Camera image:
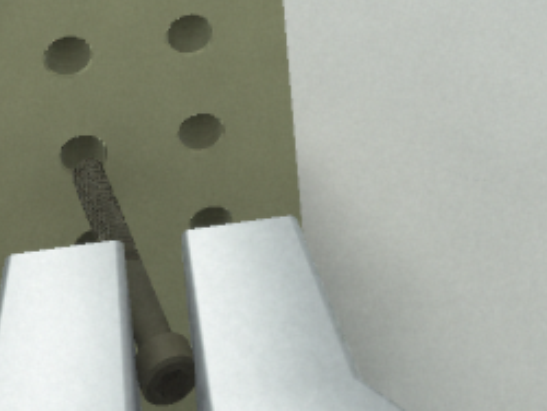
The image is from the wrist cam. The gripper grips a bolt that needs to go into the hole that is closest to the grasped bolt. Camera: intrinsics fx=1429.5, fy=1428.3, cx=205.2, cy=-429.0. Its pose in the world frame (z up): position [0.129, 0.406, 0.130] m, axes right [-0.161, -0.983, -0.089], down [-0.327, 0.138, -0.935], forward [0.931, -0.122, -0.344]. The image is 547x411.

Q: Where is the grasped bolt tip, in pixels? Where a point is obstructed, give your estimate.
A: (86, 171)
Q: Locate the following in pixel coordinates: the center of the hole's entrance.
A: (82, 155)
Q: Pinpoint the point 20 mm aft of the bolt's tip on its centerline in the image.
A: (156, 343)
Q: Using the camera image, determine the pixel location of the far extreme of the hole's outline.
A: (84, 173)
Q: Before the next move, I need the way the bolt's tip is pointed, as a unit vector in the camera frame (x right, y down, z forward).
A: [-0.34, -0.30, 0.89]
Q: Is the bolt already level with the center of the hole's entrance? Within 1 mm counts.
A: yes
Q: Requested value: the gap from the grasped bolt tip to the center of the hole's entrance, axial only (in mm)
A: 0.4 mm
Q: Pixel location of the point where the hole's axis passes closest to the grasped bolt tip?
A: (83, 158)
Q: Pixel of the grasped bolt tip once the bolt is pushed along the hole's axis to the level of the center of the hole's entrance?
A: (86, 168)
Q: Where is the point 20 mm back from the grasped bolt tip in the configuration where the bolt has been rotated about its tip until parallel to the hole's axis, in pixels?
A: (108, 355)
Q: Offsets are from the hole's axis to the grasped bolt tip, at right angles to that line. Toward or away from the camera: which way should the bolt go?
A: Toward the camera
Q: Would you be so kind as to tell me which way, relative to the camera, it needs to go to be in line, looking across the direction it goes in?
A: Toward the camera
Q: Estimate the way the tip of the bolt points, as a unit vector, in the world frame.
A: [0.98, 0.19, 0.01]
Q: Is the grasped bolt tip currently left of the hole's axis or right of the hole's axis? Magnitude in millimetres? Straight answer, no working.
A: right, 0.2 mm
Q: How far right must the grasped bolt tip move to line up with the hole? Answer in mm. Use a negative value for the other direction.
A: -0.2
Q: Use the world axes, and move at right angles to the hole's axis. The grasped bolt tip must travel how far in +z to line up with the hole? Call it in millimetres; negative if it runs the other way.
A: 1.5
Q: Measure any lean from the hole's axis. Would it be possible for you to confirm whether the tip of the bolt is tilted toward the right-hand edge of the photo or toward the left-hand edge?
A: It is tilted toward the left-hand edge.
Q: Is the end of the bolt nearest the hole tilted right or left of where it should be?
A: left
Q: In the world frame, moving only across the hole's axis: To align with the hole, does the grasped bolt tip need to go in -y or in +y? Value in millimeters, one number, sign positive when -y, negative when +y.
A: -0.2
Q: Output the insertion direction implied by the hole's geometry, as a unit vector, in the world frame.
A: [1.00, 0.00, 0.00]
